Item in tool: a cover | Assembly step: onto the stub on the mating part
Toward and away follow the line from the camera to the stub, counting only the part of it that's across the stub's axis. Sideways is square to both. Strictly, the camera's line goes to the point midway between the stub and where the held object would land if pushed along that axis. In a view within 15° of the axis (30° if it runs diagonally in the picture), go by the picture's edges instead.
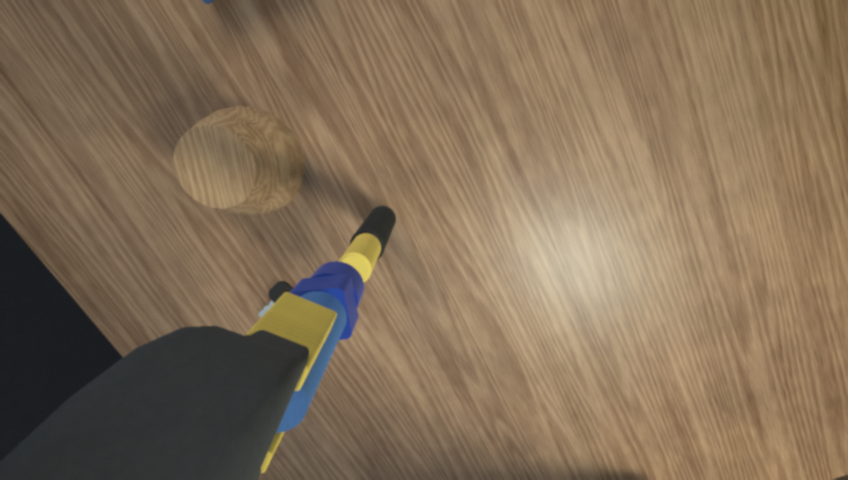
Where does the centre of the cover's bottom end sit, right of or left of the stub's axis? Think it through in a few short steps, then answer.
Leading end at [338, 285], stub at [353, 269]
Gap along the axis ≈ 25.2 mm
Pushed straight on, it lands at [350, 266]
Its miss has a component of 5.0 px left
Scale that way ≈ 1.95 px/mm
Offset = 5.0 / 1.95 = 2.6 mm
Answer: Left

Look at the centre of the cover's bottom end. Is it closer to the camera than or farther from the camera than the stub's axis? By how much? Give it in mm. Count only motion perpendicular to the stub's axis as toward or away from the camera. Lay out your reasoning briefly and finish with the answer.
Leading end at [338, 285], stub at [353, 269]
Gap along the axis ≈ 25.2 mm
Pushed straight on, it lands at [350, 266]
Its miss has a component of 1.5 px closer to the camera
Scale that way ≈ 1.79 px/mm
Offset = 1.5 / 1.79 = 0.8 mm
Answer: Closer, 0.8 mm
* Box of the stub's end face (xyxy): [339, 256, 368, 283]
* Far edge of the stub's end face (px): [347, 281]
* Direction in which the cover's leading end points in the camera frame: [0.02, -0.28, 0.96]
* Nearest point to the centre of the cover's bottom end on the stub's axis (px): [342, 290]
